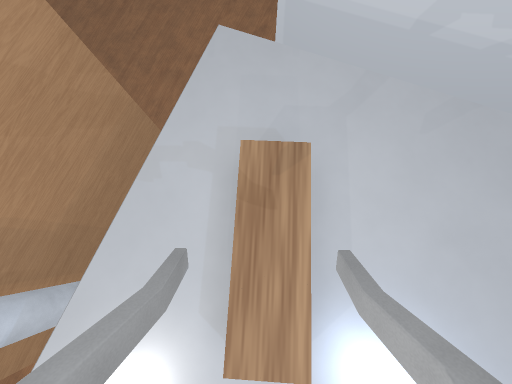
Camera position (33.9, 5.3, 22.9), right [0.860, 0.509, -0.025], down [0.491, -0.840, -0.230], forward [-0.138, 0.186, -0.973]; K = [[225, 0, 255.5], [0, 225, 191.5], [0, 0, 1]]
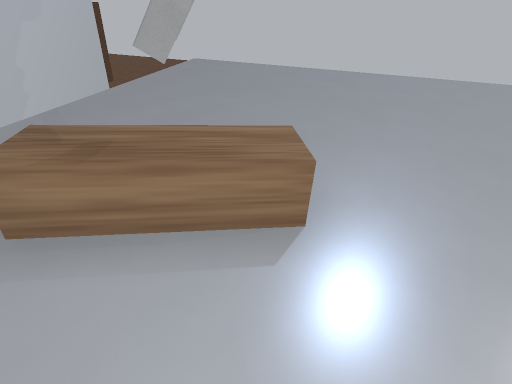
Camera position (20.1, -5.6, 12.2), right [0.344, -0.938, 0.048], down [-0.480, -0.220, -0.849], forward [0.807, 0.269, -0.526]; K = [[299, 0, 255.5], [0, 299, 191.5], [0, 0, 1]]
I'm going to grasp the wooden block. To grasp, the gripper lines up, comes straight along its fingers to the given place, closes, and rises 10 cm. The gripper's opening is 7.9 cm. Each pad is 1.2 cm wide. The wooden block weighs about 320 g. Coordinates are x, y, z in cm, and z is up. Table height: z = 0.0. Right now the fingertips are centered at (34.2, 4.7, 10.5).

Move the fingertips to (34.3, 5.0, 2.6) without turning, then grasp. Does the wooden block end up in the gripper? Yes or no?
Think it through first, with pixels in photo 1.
Open fingertips: (219, 250) and (309, 251)
Their height above the table: 2.6 cm
Way in: clear.
The fingers overlap it by 2.9 cm from their tips.
Width at the pads: 6.1 cm
Once gripped, the pads press on it head-on.
Weight: about 320 g
Center of mass: (270, 247)
The pads can hold that.
Answer: Yes
